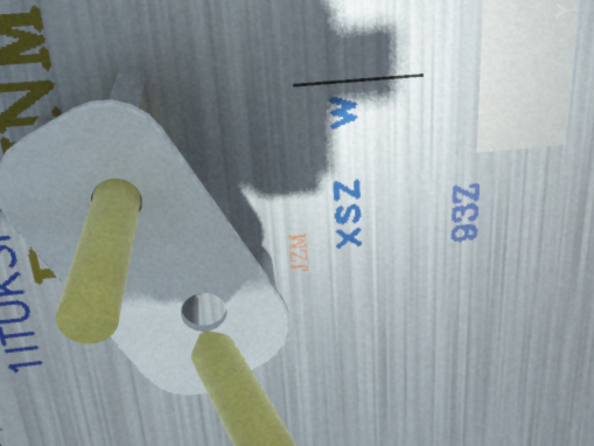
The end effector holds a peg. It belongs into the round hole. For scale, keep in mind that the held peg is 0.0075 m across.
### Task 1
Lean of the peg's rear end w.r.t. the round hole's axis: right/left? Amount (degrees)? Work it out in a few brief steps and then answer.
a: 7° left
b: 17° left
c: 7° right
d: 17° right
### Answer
Tip at (205, 338)
20 mm back along its center line: (245, 410)
If it were straight, that would be at (205, 416)
The difference has a component of 40.2 px right
At about 6.85 px/mm, that's 40.2 / 6.85 = 5.9 mm
Its rear end leans asin(5.9 / 20) = 17° that way, so its tip points left
So: d
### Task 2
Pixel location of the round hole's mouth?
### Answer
(203, 312)
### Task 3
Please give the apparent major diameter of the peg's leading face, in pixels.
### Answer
17
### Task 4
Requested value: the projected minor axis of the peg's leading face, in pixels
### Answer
13
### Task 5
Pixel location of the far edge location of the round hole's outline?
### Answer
(203, 331)
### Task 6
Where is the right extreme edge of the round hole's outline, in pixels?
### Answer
(226, 312)
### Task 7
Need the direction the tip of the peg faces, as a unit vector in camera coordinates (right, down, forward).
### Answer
[-0.44, -0.41, 0.80]
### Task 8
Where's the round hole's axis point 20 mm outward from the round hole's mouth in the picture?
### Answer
(203, 382)
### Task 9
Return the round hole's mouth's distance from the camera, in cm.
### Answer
14.3 cm
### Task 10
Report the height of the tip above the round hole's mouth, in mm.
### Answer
8.8
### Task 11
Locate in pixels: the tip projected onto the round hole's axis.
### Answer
(203, 340)
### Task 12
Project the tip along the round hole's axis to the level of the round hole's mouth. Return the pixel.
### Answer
(205, 309)
